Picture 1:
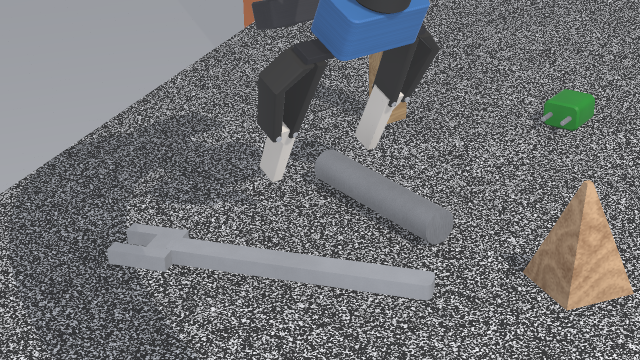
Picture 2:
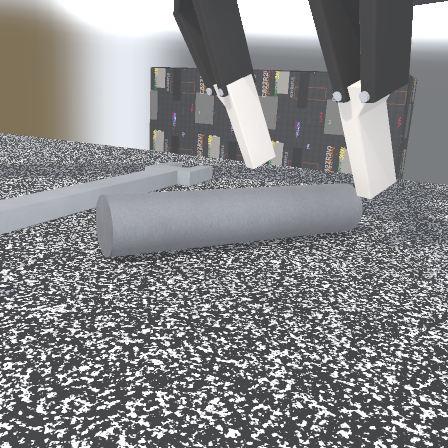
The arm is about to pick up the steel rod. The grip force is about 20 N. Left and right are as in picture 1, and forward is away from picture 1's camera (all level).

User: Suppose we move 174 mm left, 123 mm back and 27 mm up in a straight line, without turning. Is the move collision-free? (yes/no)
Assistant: yes
